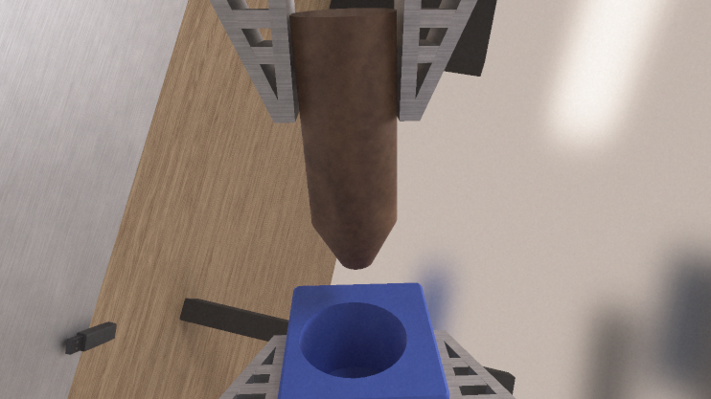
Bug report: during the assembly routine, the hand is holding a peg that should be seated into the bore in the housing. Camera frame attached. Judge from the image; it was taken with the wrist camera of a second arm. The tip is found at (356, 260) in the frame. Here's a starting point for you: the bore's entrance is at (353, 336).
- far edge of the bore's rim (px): (353, 302)
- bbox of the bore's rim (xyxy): [299, 302, 407, 378]
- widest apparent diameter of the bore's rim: 107 px
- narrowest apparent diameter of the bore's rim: 75 px
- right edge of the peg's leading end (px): (373, 259)
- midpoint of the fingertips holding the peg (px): (347, 114)
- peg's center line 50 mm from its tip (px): (346, 78)
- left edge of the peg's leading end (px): (340, 261)
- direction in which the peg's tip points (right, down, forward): [0.04, 0.87, 0.50]
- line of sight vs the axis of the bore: 46.8 deg
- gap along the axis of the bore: 14 mm
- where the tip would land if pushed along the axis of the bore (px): (357, 298)
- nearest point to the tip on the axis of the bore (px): (352, 295)
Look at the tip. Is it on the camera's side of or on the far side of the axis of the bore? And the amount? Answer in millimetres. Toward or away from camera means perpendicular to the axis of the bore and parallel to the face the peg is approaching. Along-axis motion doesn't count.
far side, 16 mm
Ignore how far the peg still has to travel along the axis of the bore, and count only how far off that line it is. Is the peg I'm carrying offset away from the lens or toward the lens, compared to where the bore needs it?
It's offset away from the lens.
